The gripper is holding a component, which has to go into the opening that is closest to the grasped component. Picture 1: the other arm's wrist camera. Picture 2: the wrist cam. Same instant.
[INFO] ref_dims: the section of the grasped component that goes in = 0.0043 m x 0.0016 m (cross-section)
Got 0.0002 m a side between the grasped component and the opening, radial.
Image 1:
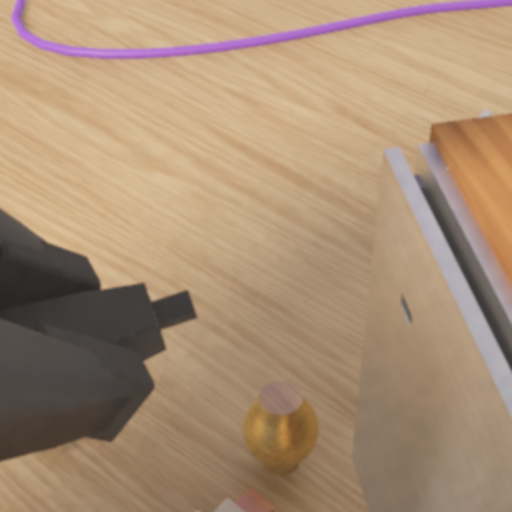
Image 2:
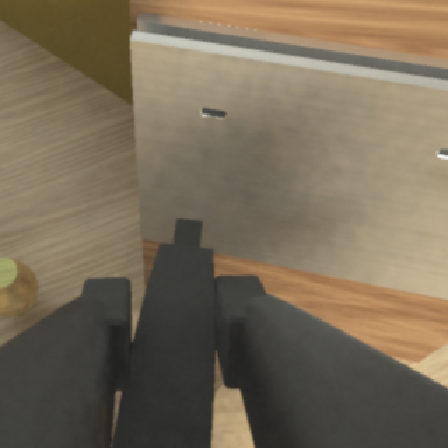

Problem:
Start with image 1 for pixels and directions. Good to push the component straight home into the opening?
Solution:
Not yet. Tilt the component's tail end 9 deg toward the top of the picture and 2 deg toward the viewer, pivoting on its tip. Shift the component 5.1 mm toward the bottom of the picture and 6.4 mm away from the viewer. Then slide it straight in.
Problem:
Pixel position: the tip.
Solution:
(192, 303)
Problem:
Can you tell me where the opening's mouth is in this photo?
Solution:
(406, 309)
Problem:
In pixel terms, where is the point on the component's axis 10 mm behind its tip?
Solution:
(118, 327)
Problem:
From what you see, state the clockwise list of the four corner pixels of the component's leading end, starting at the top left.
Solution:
(187, 288), (195, 310), (198, 319), (190, 296)
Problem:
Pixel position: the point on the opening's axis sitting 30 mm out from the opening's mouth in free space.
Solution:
(194, 342)
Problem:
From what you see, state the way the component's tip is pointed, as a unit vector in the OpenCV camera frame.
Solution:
[0.95, -0.32, 0.06]
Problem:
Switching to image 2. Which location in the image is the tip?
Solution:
(189, 221)
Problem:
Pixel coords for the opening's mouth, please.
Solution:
(213, 113)
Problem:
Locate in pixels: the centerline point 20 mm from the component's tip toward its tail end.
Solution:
(174, 347)
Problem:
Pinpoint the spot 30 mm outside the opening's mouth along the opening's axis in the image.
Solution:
(182, 245)
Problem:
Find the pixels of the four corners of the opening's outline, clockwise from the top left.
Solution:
(201, 107), (226, 111), (225, 119), (201, 114)
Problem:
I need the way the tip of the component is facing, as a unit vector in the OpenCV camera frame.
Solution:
[0.14, -0.92, 0.37]
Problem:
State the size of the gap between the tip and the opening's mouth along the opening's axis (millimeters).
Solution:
29.7
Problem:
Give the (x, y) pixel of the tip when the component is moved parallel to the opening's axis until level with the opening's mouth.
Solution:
(221, 84)
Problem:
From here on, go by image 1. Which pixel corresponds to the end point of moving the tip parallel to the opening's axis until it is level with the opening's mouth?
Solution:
(414, 270)
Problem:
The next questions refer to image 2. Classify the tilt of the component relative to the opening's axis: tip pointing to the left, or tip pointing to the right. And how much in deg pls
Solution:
6 deg left
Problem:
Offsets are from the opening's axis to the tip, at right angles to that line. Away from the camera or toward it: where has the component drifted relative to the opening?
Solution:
Toward it
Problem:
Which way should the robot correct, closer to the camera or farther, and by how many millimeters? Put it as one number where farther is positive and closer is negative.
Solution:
+8.2 mm
